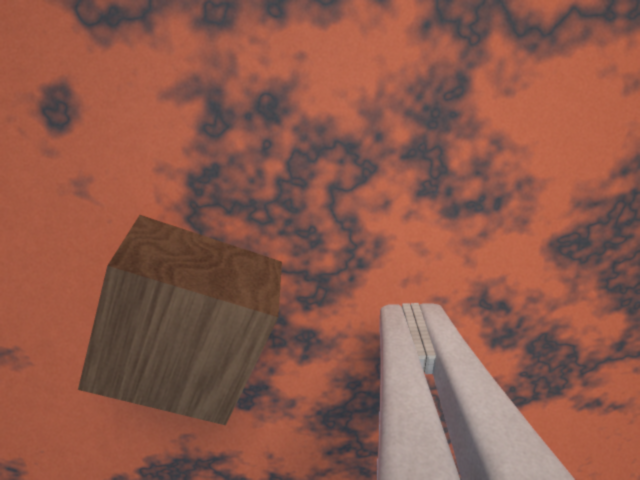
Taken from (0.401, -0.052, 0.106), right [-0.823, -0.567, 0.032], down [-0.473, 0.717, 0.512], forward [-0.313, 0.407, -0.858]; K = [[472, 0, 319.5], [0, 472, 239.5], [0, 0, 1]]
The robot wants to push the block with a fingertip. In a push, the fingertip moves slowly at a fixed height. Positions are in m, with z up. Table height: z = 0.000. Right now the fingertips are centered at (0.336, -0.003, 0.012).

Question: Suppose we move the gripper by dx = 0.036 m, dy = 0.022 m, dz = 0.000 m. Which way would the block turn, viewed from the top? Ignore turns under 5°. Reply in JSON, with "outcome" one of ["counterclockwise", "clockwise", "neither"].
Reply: {"outcome": "counterclockwise"}

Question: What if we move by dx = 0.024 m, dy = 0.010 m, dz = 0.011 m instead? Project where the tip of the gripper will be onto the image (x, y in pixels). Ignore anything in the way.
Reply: (310, 328)
